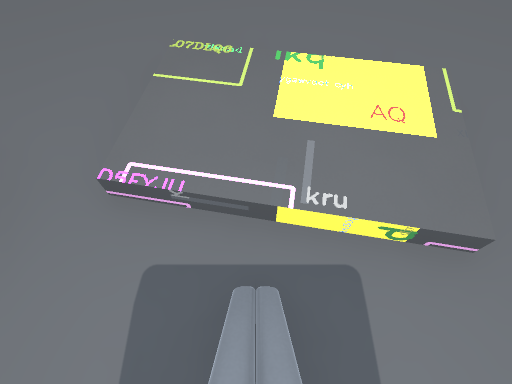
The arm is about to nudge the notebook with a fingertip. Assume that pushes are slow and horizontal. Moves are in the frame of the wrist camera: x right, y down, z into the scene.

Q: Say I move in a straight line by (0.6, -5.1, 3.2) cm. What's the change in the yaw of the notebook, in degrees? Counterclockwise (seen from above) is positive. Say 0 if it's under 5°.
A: -6

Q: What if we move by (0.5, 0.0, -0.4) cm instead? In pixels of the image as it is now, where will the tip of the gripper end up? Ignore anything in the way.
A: (274, 302)

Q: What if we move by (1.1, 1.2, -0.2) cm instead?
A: (293, 340)

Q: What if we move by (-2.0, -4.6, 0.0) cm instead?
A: (187, 144)
